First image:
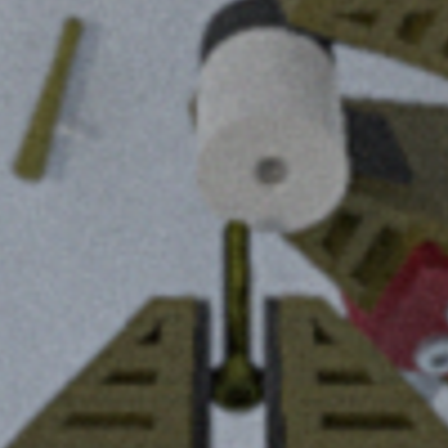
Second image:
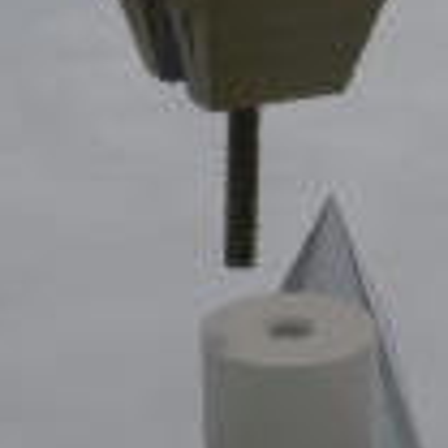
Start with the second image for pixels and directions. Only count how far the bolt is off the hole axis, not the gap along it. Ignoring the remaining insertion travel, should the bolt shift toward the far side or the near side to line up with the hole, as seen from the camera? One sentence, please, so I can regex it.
It should shift toward the near side.

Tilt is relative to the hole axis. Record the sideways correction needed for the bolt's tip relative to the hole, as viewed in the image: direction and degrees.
Right, 3°

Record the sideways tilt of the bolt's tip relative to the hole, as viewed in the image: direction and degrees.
Left, 3°

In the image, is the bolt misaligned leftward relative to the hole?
Yes

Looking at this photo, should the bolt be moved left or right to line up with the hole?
It should be moved right.

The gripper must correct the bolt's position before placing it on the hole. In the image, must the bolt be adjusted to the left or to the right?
To the right
